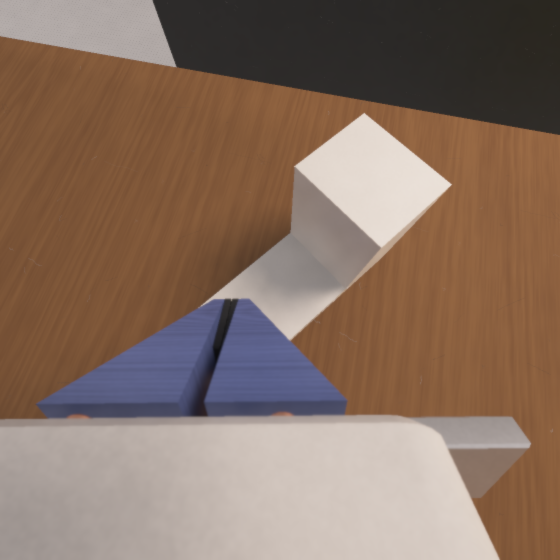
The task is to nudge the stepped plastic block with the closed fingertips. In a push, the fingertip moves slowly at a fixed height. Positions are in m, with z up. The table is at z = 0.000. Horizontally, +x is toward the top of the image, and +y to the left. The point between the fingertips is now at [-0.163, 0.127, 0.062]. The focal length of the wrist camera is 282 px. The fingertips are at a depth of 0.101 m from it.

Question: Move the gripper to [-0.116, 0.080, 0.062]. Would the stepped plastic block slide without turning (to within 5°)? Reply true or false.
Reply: true

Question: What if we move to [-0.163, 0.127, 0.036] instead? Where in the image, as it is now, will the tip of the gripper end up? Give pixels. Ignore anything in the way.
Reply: [243, 320]

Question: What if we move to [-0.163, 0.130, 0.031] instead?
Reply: [238, 322]
